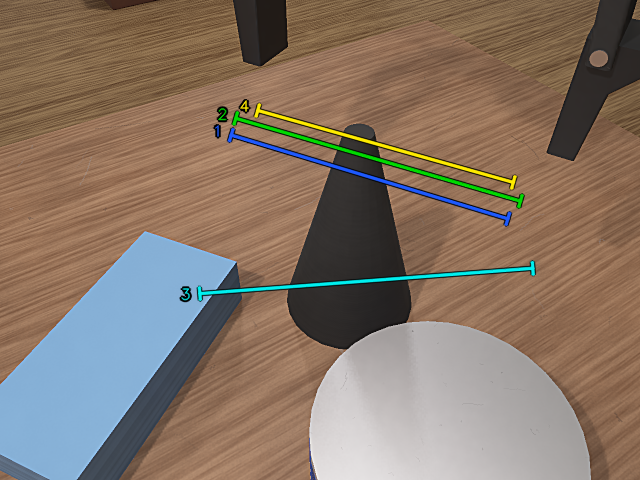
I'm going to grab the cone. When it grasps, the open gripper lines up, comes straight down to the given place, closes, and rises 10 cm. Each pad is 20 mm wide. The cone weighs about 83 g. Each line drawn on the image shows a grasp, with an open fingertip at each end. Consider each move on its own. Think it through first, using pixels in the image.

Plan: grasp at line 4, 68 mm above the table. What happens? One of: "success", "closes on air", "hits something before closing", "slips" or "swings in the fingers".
Open fingertips: [257, 110] and [513, 182]
Way in: clear.
Between the pads: nothing. They close 4 mm to the side of it.
Answer: closes on air

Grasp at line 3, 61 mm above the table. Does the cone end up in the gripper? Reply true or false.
Open fingertips: [199, 293] and [532, 268]
Way in: clear.
Between the pads: nothing. They close 20 mm to the side of it.
Answer: false
